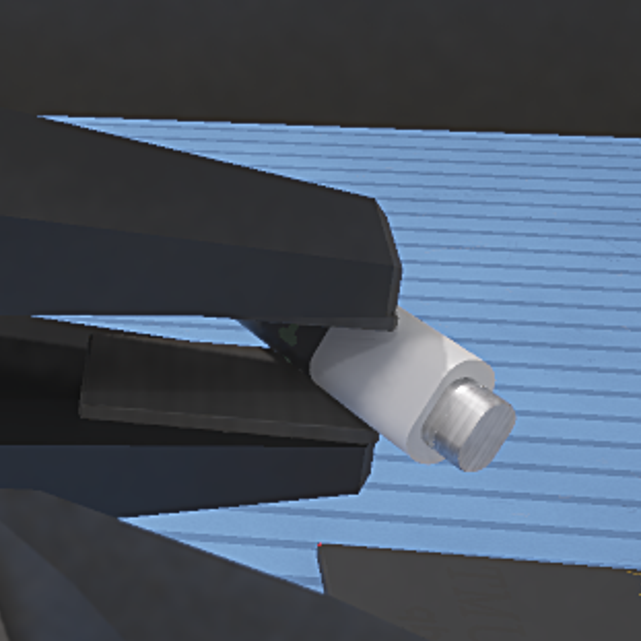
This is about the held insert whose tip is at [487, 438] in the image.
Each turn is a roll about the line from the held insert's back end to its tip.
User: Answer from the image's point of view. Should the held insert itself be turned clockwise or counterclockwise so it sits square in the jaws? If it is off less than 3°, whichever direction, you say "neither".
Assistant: Counterclockwise
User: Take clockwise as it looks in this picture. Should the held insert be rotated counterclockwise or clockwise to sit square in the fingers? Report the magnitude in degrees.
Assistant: Counterclockwise, 28°
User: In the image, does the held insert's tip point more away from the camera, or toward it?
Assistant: Toward
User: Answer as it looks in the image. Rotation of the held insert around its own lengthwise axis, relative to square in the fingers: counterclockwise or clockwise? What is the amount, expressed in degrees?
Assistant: Clockwise, 28°
